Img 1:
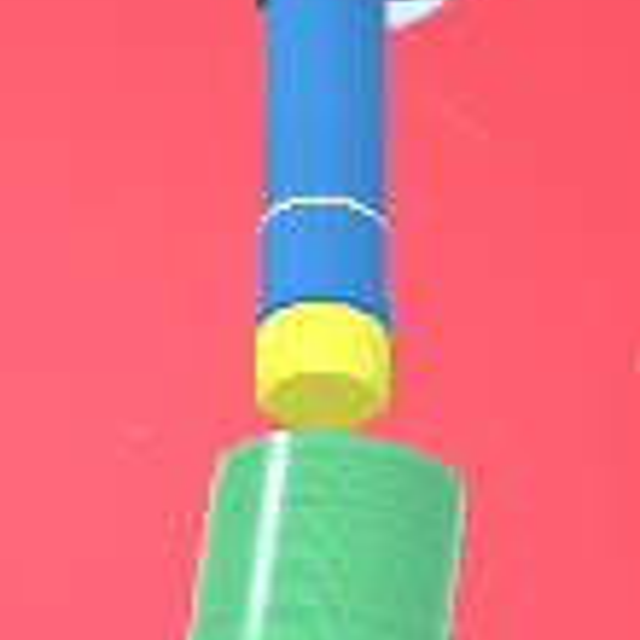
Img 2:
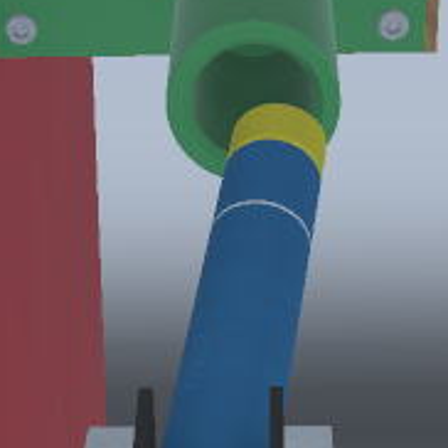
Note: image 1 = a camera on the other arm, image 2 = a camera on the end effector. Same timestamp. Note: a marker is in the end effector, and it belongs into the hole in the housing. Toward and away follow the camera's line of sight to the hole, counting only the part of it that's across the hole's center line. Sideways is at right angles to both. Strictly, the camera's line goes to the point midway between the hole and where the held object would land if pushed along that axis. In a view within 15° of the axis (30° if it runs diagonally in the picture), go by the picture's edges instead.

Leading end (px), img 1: (322, 401)
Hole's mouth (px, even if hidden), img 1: (343, 478)
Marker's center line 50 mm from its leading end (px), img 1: (326, 38)
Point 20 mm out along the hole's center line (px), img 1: (367, 304)
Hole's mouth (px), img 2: (253, 105)
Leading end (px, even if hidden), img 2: (280, 139)
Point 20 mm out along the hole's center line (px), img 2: (252, 173)
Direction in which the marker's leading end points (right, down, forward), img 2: [0.14, -0.70, 0.70]
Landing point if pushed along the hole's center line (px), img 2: (279, 115)
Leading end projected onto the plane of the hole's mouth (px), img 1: (313, 464)

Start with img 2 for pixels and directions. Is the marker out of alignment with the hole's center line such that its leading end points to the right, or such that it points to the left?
Right

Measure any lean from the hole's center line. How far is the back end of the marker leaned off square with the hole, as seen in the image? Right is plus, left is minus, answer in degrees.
-7°

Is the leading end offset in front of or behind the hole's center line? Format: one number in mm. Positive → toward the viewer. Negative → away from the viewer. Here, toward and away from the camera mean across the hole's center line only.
-1.5

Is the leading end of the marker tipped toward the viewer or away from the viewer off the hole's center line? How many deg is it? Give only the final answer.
Toward, 10 deg

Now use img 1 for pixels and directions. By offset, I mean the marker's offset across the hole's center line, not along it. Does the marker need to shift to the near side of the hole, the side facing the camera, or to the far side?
far
